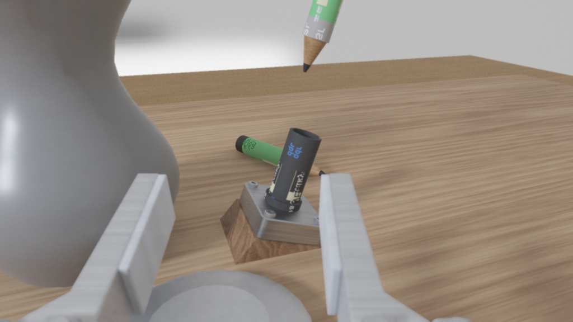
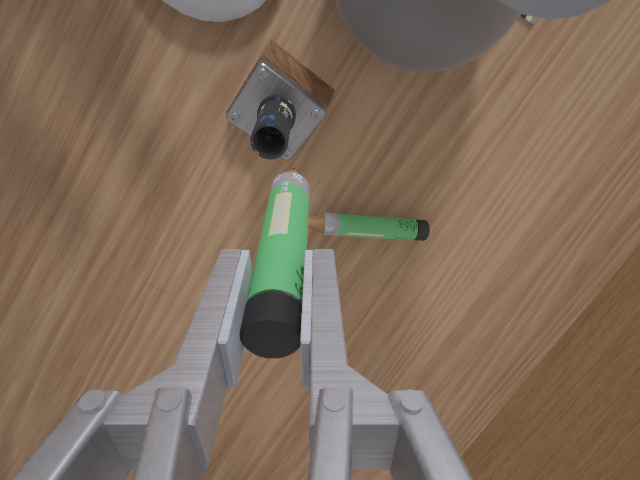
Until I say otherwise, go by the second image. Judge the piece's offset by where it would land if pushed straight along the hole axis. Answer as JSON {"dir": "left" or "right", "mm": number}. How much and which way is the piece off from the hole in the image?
{"dir": "right", "mm": 15}
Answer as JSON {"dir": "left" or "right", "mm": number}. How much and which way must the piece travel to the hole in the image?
{"dir": "left", "mm": 15}
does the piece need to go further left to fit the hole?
yes
